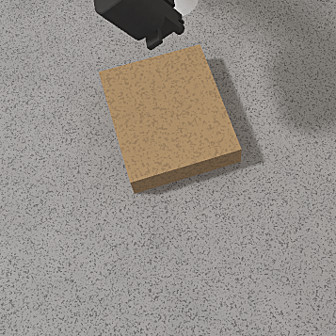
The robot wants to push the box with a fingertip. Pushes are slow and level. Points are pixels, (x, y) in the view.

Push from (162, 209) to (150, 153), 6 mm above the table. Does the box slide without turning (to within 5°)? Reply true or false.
false
